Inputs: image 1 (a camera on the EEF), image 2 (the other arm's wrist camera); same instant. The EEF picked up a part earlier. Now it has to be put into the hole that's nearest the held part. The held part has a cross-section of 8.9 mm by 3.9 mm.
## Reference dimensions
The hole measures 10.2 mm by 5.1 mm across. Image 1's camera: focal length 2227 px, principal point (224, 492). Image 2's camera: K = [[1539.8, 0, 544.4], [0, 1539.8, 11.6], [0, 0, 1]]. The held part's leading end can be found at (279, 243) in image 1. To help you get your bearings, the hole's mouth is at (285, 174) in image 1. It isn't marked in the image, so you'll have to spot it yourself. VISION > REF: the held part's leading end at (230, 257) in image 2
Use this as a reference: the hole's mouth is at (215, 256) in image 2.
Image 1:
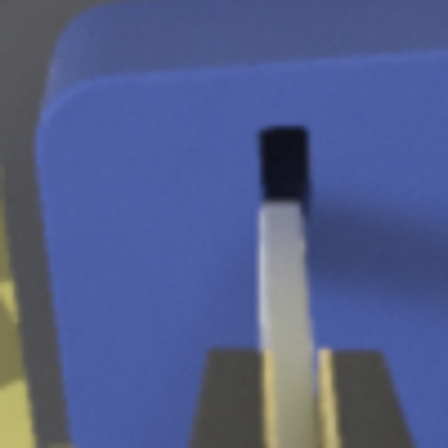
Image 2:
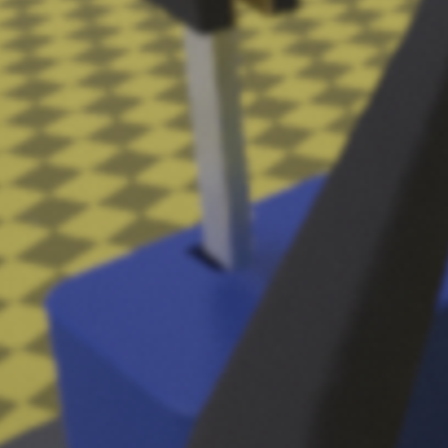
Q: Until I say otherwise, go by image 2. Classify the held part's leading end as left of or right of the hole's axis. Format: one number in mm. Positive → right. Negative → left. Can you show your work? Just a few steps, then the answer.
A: Tip at (230, 257), hole at (215, 256)
Gap along the axis ≈ 2.7 mm
Pushed straight in, it lands at (232, 273)
Its miss has a component of 14.7 px right
Scale that way ≈ 6.99 px/mm
Offset = 14.7 / 6.99 = 2.1 mm
Answer: 2.1
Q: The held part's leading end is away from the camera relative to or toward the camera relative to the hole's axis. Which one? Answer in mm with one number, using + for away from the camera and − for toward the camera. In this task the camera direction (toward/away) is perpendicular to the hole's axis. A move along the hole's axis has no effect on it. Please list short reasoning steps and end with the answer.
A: Image 2: tip at (230, 257), hole at (215, 256)
Image 1: tip at (279, 243), hole at (285, 174)
Let g be the gap along the axis, d the offset away from image 2's camera, and s the offset to the right in image 2
s ≈ 2.1 mm
In image 2 it looks -0.5 mm out along the axis: 0.88 g + 0.48 d = -0.5
In image 1 it looks 6.7 mm out along the axis: 0.34 g - 0.81 d + 0.48 s = 6.7
Solving: g = 2.7 mm, d = -5.9 mm
Answer: -5.9
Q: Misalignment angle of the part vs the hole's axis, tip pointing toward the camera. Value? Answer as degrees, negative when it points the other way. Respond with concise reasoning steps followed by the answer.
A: If it were straight, the part would be seen about 61° from end-on
It's seen about 59° from end-on
Its back end leans 61 - 59 = 2° toward the camera, so its tip points away from the camera
Answer: -2
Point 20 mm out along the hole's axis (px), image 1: (292, 249)
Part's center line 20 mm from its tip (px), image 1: (285, 331)
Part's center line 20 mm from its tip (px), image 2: (218, 133)
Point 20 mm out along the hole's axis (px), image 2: (201, 133)
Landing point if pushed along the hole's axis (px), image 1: (278, 233)
